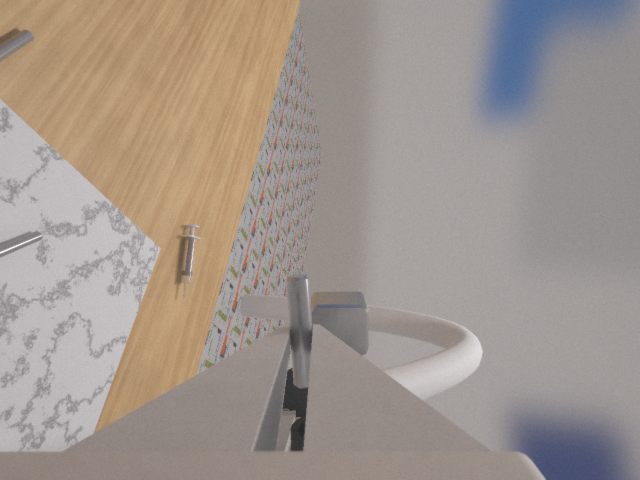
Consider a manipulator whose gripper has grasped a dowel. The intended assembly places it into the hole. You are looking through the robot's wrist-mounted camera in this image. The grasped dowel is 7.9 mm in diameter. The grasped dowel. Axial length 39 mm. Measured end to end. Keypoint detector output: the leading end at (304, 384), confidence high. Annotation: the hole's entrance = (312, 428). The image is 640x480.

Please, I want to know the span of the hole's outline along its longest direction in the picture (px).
30 px
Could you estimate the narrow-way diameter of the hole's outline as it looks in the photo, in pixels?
20 px
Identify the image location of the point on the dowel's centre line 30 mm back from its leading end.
(298, 301)
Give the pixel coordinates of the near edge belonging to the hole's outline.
(312, 439)
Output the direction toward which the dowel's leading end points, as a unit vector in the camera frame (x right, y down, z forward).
[0.07, 0.99, 0.09]
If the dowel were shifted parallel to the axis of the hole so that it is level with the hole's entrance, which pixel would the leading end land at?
(305, 412)
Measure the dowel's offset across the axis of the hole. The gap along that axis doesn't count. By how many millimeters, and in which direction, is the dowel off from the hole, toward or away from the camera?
9.1 mm away from the camera
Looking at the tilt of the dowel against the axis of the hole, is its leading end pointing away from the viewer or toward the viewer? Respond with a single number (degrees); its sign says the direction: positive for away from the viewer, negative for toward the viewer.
-3
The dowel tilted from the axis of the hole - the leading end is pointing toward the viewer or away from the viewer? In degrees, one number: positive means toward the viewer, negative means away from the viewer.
3
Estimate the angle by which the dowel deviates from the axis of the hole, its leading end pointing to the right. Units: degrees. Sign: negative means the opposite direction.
3
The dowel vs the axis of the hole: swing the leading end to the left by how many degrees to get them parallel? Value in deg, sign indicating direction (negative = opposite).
3
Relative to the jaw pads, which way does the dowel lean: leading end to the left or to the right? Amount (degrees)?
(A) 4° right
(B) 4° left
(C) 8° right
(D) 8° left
A
